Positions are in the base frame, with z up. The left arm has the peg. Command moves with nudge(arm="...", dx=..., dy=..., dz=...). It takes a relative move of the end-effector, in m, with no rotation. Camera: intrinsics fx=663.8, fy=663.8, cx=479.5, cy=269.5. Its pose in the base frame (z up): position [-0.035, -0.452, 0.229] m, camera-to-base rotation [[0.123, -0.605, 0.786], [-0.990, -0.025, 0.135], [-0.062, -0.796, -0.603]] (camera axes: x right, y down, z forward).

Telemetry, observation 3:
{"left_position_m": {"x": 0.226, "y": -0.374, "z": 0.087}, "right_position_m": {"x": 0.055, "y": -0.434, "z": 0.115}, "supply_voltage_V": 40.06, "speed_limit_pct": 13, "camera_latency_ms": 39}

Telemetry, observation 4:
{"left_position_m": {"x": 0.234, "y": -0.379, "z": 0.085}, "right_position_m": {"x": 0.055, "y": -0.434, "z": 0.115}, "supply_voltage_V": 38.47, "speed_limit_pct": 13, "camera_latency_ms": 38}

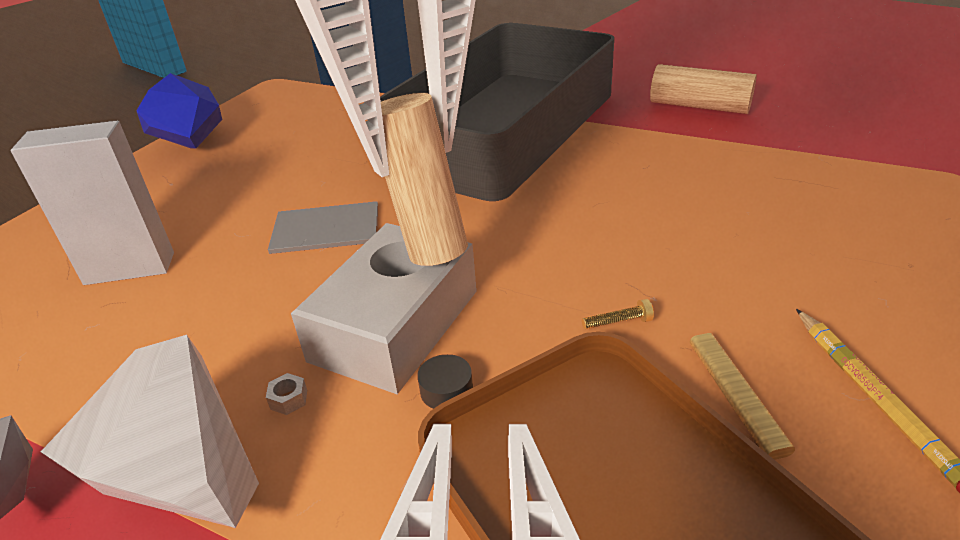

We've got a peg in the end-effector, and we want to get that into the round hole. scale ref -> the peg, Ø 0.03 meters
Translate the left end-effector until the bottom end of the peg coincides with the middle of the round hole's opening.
nudge(arm="left", dx=-0.001, dy=0.020, dz=-0.005)
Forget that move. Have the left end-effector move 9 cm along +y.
nudge(arm="left", dx=0.000, dy=0.090, dz=0.000)
